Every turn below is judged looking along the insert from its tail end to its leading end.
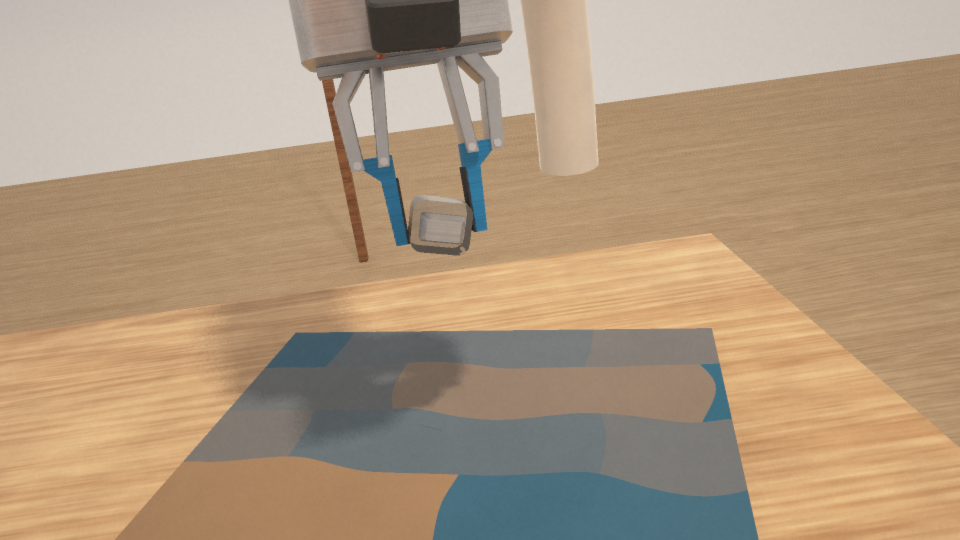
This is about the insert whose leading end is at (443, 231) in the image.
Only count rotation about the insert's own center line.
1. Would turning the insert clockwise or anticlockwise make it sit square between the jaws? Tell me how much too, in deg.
16° clockwise
